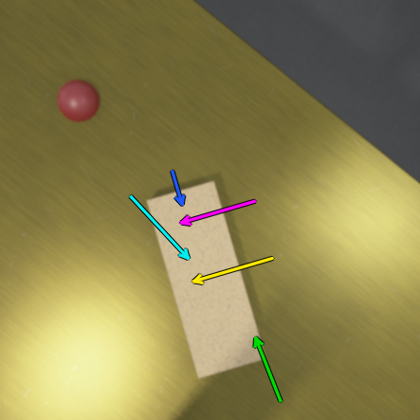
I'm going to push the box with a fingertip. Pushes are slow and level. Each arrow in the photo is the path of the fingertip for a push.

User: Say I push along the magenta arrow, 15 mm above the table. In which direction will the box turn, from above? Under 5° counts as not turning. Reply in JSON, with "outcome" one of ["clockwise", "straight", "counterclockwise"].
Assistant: {"outcome": "counterclockwise"}
